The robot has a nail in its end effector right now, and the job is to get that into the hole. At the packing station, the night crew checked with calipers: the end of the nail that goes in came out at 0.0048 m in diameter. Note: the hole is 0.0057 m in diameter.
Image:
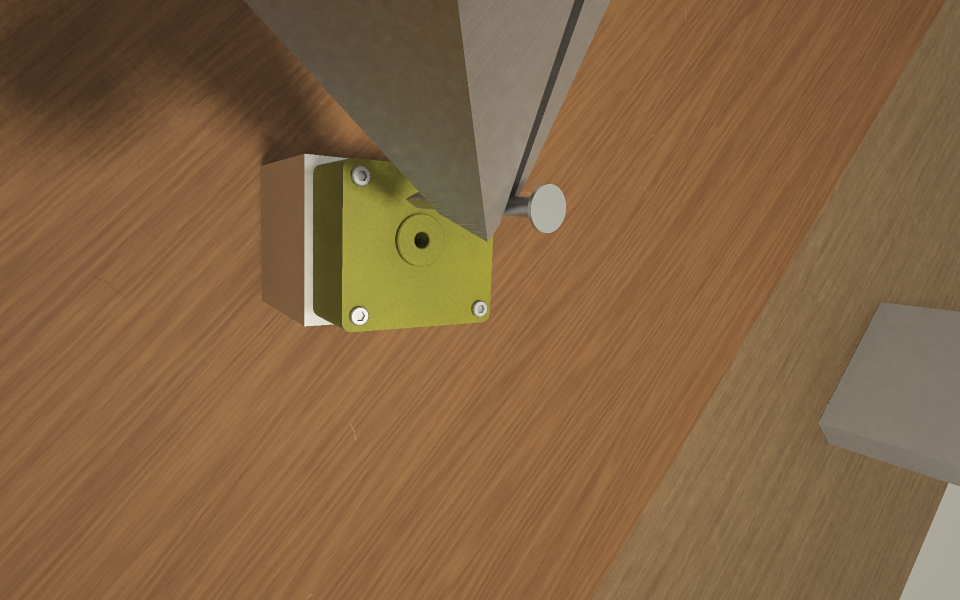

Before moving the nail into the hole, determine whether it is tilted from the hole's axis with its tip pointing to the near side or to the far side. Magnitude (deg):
near side, 3.4°

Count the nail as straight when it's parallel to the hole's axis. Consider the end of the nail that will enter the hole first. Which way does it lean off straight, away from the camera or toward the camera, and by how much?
Toward the camera, 3.4°

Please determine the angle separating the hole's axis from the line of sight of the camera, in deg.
27.8°

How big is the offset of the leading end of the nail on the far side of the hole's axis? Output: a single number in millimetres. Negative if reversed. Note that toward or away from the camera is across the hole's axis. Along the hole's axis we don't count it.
-13.1

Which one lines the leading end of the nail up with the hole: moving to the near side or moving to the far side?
far side

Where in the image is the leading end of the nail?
x=407, y=199

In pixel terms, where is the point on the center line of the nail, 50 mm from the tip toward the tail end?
x=513, y=206

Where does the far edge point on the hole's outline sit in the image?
x=429, y=240

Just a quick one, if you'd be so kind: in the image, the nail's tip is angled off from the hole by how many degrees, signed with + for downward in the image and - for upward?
-2.4°

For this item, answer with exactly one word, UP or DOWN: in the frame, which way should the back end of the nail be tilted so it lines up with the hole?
UP

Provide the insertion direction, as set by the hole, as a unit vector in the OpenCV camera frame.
[-0.55, -0.14, 0.82]

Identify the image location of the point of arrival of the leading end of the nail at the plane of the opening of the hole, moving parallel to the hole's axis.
x=387, y=200

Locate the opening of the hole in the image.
x=422, y=240
